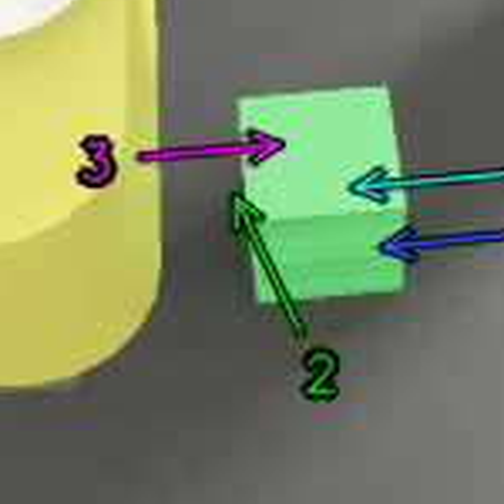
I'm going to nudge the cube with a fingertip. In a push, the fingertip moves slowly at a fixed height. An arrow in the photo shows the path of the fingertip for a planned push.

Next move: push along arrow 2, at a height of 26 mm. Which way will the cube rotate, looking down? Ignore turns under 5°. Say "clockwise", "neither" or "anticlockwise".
clockwise
